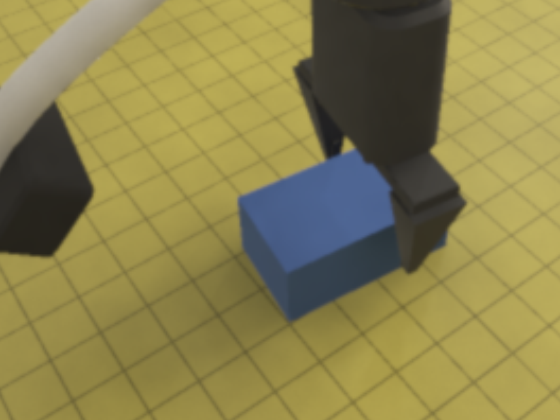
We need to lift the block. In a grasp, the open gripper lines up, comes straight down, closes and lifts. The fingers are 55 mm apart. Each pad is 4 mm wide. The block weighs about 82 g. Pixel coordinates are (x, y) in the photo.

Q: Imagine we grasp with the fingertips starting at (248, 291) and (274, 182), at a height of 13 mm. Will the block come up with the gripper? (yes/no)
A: no
